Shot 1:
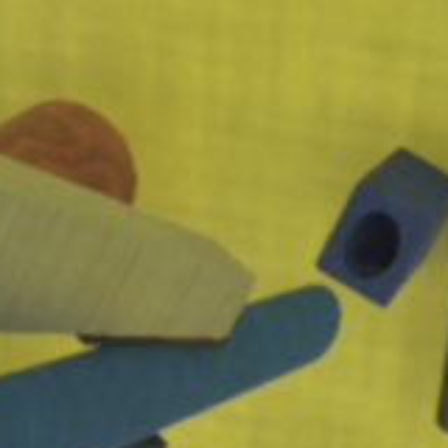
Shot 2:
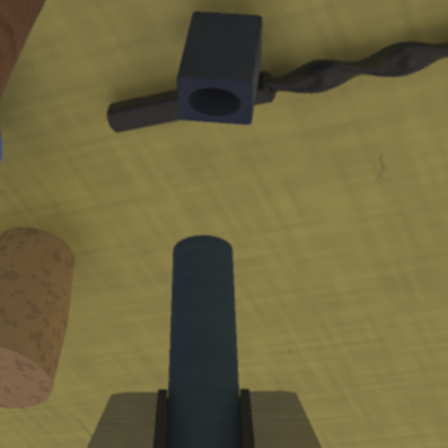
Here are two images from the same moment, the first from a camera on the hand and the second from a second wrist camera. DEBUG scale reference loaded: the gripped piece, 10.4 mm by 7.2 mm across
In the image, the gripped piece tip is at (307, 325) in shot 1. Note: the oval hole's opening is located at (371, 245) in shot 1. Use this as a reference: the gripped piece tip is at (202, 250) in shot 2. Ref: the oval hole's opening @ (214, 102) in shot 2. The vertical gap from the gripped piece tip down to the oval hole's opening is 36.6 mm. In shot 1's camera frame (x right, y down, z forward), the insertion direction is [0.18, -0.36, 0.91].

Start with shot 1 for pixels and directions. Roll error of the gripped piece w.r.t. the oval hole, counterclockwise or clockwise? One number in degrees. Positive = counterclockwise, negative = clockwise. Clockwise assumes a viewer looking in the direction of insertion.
-1
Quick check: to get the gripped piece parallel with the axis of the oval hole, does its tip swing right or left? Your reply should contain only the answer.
left
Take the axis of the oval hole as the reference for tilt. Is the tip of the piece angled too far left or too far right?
Too far right
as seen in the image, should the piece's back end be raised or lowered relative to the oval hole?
it should be lowered.
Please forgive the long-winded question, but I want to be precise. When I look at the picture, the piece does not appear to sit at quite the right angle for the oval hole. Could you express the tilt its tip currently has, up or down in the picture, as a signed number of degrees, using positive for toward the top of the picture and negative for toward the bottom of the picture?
-11°
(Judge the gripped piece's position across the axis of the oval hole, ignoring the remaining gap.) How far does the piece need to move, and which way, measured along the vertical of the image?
1.4 mm toward the bottom
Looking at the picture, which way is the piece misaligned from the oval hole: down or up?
Up
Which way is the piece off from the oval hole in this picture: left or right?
right
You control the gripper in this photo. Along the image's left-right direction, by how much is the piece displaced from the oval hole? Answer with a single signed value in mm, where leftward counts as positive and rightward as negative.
-2.9 mm
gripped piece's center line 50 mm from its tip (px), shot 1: (61, 416)
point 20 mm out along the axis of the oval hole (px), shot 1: (328, 290)
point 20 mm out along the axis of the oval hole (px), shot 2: (200, 173)
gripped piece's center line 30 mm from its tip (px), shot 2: (203, 390)
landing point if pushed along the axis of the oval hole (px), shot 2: (227, 109)
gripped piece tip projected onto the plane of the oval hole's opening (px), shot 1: (391, 237)
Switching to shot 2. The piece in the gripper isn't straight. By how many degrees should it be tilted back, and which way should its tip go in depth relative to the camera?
10°, tip toward the camera
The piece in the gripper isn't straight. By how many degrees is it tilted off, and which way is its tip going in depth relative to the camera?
10°, tip away from the camera
